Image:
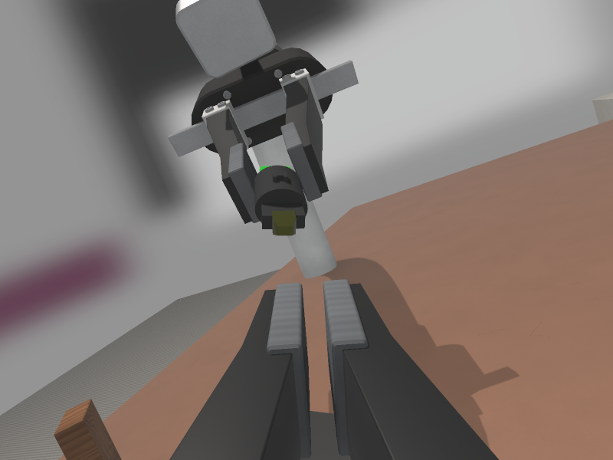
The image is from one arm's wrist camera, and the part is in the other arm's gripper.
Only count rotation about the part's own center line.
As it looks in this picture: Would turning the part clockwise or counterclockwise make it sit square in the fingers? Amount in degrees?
Counterclockwise, 23 deg
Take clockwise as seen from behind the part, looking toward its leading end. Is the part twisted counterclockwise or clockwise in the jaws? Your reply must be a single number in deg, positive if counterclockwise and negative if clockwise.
23
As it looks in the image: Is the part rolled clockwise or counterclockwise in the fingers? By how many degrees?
Clockwise, 23 deg
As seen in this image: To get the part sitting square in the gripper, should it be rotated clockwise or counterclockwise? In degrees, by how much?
Counterclockwise, 23 deg
